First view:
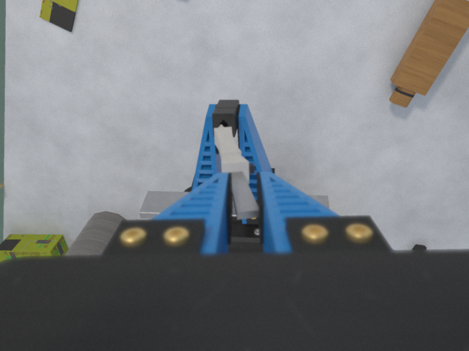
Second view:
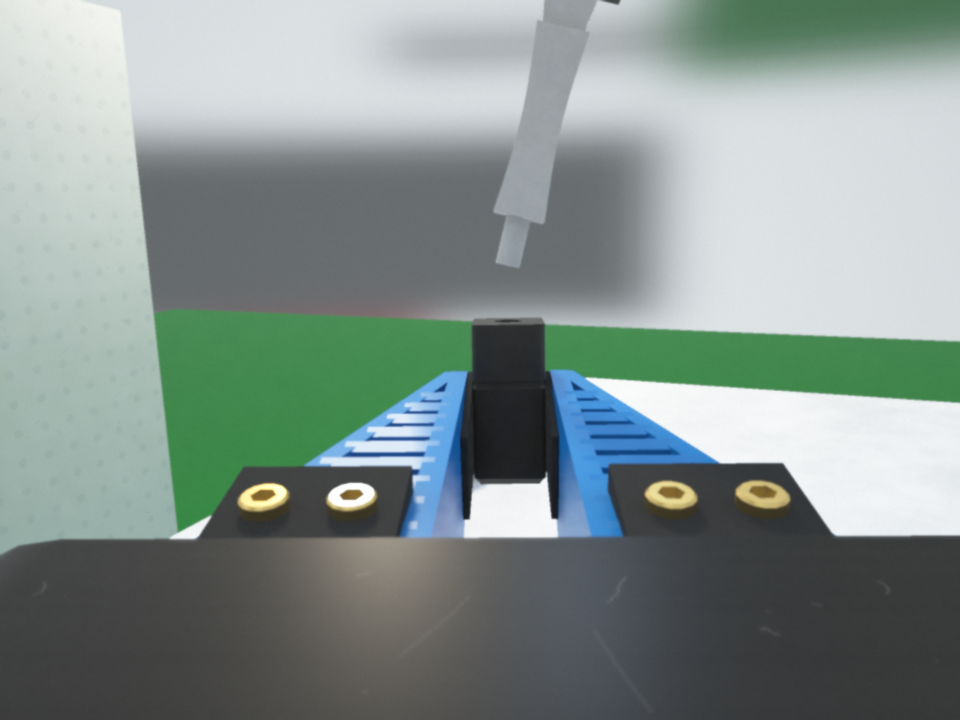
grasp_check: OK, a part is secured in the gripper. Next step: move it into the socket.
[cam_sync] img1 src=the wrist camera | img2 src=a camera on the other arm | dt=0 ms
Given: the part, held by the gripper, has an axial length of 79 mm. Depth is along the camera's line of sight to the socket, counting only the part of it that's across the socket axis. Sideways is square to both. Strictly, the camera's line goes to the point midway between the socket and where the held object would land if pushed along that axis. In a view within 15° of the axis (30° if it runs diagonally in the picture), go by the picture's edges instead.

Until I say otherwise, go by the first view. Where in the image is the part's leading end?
(221, 129)
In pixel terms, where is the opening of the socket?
(223, 125)
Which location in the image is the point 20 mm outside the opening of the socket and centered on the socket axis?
(218, 140)
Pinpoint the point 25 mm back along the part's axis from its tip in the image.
(227, 149)
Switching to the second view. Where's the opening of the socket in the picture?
(508, 321)
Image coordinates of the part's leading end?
(507, 265)
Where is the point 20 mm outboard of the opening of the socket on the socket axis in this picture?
(506, 198)
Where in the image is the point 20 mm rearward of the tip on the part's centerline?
(535, 145)
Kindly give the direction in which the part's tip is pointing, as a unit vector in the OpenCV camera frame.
[-0.23, 0.96, 0.14]
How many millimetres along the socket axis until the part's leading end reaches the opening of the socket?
9.2 mm
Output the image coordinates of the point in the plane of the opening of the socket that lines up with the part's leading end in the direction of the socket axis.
(508, 320)
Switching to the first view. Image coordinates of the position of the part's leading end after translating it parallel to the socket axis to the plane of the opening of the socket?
(223, 123)
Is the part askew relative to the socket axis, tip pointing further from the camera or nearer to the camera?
further
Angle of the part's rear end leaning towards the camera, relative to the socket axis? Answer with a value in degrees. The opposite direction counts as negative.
5.4
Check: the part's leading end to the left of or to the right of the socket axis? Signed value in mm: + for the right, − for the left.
-0.4
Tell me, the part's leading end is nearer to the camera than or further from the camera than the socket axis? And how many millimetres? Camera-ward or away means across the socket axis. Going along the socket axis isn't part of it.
nearer, 1.1 mm
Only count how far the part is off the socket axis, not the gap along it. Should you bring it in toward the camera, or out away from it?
Out away from it
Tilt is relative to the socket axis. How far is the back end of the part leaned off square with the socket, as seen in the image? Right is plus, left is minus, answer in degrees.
13.0°
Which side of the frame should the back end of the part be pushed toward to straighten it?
Left
